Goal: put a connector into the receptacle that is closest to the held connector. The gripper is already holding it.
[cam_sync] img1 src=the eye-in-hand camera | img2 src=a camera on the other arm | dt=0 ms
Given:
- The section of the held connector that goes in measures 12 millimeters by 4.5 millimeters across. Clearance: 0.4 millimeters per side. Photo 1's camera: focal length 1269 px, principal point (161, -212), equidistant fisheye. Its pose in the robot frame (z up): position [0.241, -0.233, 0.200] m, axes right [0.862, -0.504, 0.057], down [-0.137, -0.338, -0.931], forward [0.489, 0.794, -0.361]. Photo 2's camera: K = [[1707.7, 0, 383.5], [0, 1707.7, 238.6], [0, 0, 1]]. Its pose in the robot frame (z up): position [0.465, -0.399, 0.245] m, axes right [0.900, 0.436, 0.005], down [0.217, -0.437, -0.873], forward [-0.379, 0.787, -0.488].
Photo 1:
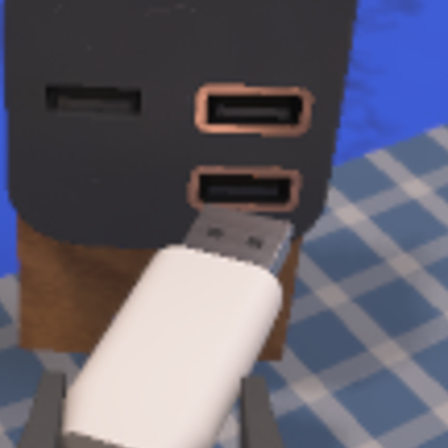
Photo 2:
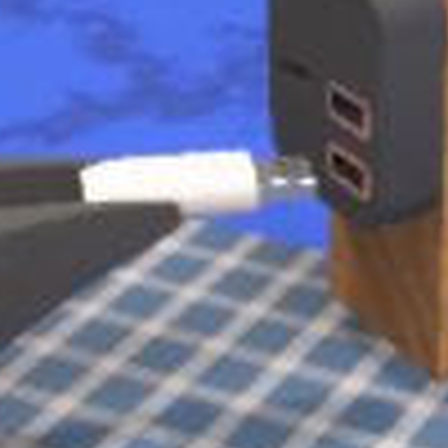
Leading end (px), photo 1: (248, 225)
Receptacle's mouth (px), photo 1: (244, 189)
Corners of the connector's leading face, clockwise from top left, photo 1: (205, 201), (293, 222), (290, 248), (204, 227)
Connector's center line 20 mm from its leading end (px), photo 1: (195, 321)
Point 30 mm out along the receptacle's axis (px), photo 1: (255, 345)
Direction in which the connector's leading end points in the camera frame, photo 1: [0.36, -0.30, 0.88]
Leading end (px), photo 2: (311, 177)
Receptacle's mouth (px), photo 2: (349, 171)
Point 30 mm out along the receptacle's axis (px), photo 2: (217, 209)
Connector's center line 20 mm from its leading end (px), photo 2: (210, 185)
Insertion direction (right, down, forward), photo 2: [0.84, -0.26, 0.48]
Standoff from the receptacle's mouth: 8.9 mm
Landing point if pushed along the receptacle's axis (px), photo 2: (348, 166)
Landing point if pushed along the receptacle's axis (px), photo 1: (245, 183)
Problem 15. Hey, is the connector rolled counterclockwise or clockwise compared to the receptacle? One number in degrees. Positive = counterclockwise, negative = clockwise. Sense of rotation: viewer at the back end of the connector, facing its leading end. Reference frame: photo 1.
2
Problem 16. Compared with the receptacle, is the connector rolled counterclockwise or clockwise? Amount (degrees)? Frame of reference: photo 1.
2° counterclockwise
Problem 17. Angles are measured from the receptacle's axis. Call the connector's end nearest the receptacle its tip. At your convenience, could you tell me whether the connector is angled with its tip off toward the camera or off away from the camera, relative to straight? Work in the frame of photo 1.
Away
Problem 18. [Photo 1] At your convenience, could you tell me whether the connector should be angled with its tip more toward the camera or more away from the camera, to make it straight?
Toward
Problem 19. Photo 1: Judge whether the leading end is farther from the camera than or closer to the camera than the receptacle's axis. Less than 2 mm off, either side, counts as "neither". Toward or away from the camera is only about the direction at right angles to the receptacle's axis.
neither
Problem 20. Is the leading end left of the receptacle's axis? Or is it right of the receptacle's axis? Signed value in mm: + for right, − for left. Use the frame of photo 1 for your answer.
0.1
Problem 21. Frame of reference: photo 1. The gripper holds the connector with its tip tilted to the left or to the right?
The tip is tilted to the right.
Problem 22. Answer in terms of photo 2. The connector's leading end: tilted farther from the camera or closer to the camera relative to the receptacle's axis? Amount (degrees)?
18° closer
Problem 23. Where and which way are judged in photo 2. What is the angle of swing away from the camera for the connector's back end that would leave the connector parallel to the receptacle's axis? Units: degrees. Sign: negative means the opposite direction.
-18
